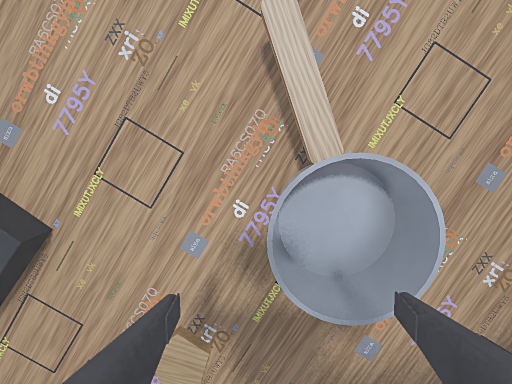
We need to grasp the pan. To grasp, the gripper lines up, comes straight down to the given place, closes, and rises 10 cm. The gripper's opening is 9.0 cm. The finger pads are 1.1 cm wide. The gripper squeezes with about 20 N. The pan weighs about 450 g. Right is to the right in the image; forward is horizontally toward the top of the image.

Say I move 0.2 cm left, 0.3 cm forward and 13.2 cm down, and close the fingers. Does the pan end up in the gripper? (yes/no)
yes
